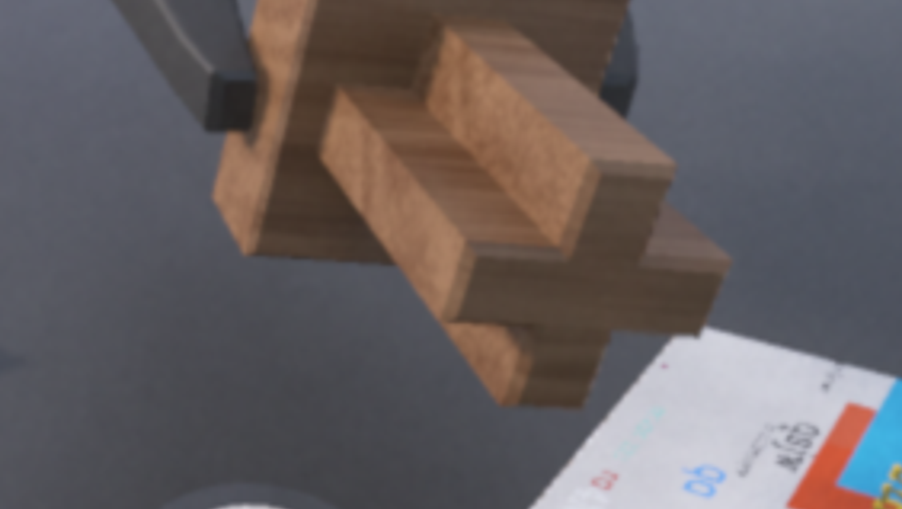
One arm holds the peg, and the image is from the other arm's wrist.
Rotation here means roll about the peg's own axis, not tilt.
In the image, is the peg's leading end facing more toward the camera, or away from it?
toward
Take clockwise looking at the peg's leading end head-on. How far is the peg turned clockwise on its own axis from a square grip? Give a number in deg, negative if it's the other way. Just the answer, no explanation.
6.9
